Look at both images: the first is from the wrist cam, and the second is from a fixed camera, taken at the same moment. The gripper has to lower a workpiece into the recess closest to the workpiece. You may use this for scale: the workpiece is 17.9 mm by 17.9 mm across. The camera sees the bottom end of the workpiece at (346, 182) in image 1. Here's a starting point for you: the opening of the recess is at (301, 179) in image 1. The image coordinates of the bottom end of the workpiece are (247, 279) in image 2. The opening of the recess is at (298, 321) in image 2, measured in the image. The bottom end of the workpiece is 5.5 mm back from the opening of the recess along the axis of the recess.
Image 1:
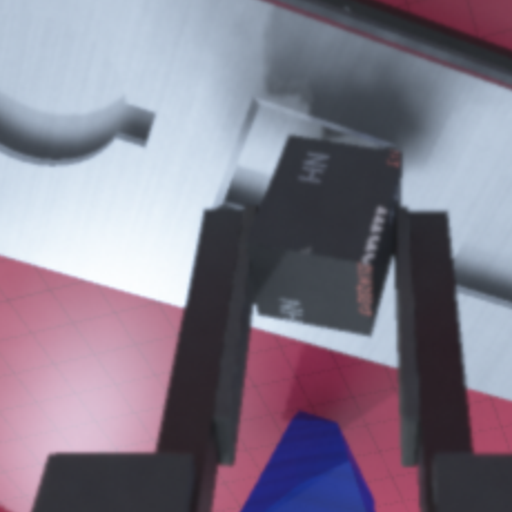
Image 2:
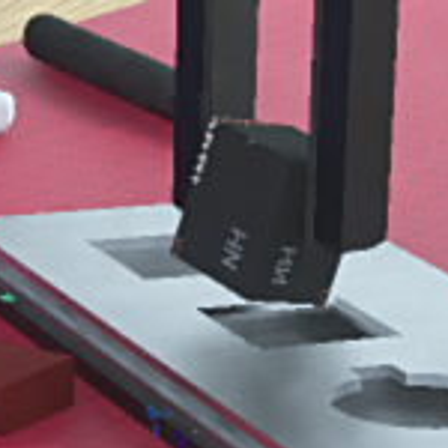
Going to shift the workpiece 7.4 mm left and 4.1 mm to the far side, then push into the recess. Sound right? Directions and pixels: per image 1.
No. Swing the workpiece's rear end 11° right and 13° to the near side, pivoting on its leading end. Turn it 21° clockwise, as seen from its rear end. Then make that move, and push it straight in.

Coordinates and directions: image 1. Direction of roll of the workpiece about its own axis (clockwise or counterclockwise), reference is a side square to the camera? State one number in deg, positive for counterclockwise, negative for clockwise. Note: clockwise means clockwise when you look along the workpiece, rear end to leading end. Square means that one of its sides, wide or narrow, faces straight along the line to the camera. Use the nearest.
+14
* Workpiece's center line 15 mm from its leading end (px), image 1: (322, 255)
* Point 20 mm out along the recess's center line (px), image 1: (291, 257)
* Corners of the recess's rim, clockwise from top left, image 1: (259, 107), (384, 149), (338, 243), (221, 207)
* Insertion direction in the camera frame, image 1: [0.01, -0.58, 0.81]
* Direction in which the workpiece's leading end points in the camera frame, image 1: [0.22, -0.72, 0.66]
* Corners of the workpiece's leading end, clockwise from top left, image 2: (169, 253), (249, 259), (325, 306), (246, 301)
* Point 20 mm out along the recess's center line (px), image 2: (301, 190)
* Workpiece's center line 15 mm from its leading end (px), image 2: (278, 186)
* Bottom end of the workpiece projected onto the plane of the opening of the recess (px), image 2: (247, 315)
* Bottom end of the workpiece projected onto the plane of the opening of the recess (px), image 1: (348, 162)
